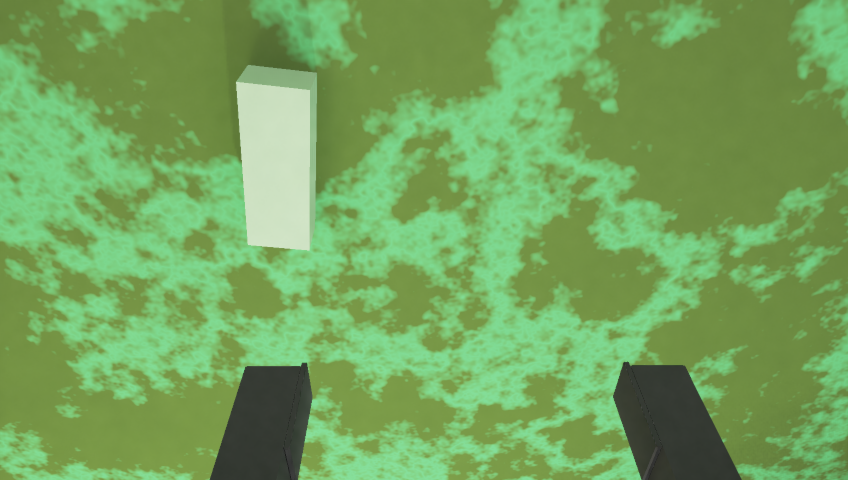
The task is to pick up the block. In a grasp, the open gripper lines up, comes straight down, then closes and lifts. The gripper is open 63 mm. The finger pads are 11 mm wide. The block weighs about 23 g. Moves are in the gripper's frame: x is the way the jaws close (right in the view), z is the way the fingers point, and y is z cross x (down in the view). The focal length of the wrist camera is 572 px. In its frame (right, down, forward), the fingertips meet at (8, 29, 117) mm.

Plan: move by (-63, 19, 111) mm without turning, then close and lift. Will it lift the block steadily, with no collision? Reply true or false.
true

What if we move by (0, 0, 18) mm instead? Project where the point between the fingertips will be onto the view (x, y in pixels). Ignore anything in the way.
(459, 319)

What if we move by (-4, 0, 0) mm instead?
(444, 379)
